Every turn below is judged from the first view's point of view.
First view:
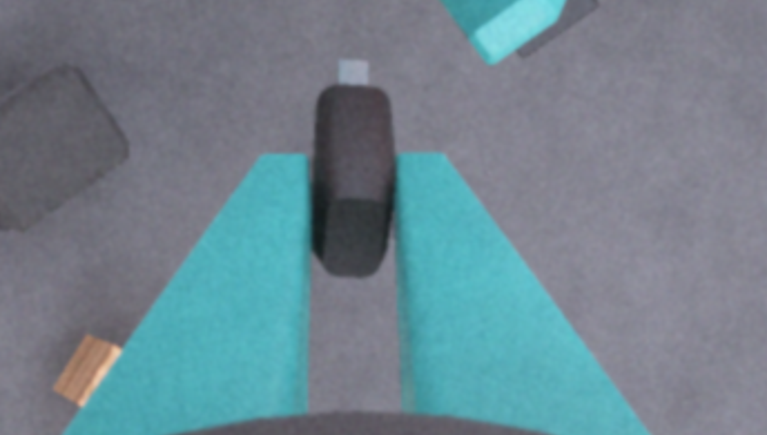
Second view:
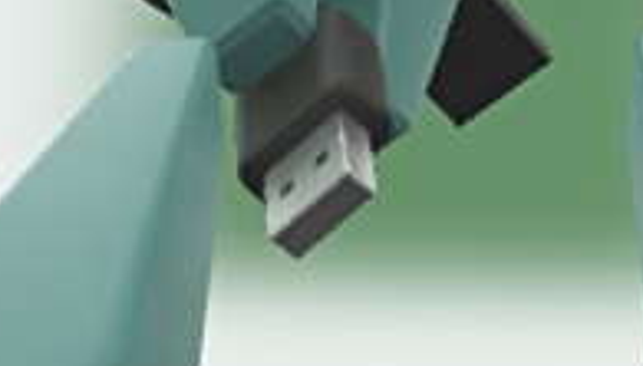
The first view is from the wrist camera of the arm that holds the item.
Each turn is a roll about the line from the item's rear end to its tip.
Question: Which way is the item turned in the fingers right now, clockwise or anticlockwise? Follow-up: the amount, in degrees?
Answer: Clockwise, 5°
